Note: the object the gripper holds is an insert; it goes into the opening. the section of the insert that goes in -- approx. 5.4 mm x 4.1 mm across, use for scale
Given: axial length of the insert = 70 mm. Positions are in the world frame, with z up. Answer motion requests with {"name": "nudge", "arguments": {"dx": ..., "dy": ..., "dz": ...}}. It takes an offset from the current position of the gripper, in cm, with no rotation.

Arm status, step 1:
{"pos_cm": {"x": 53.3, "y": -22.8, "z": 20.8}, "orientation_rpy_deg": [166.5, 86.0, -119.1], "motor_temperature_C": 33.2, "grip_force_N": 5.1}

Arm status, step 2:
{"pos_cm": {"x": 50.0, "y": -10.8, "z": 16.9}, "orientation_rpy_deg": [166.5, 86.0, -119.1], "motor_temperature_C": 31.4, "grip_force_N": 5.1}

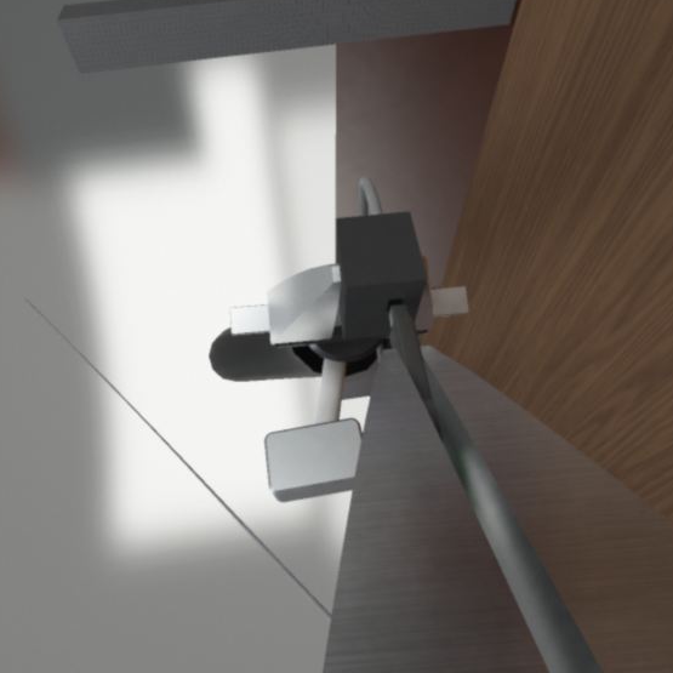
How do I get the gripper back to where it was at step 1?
{"name": "nudge", "arguments": {"dx": 3.3, "dy": -12.0, "dz": 3.9}}
